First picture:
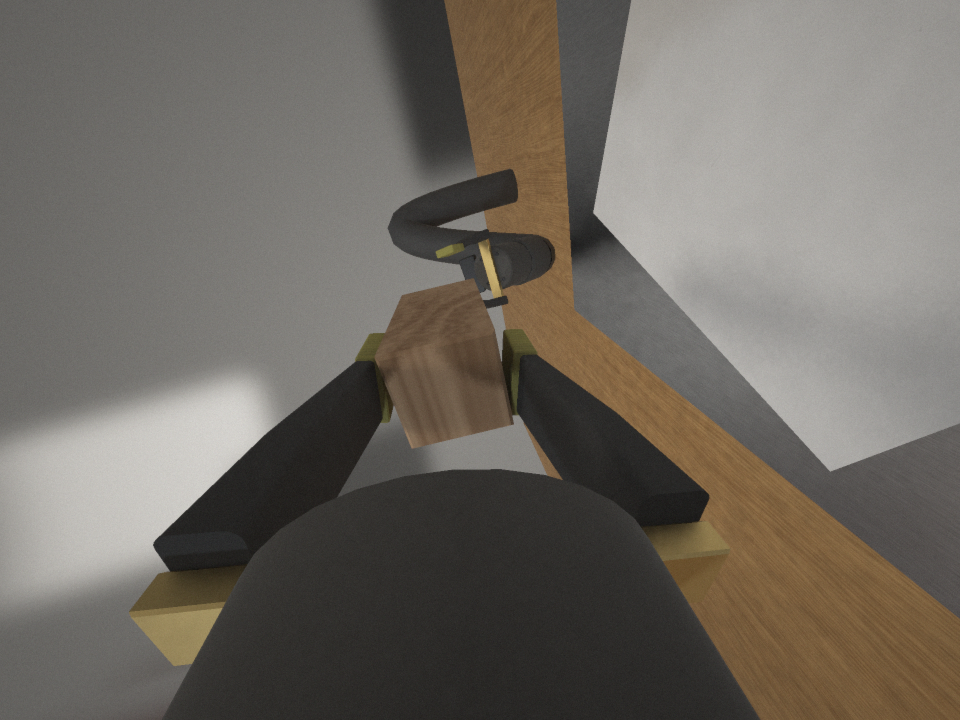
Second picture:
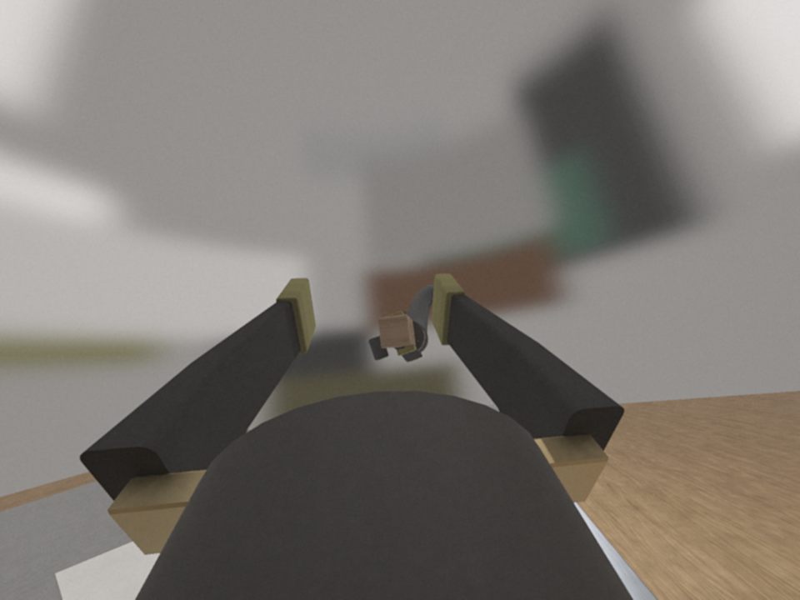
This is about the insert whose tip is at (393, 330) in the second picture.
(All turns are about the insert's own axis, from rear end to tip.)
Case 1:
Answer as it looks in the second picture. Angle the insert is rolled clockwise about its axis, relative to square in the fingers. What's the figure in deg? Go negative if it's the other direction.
12
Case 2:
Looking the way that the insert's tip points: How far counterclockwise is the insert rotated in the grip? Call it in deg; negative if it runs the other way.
12
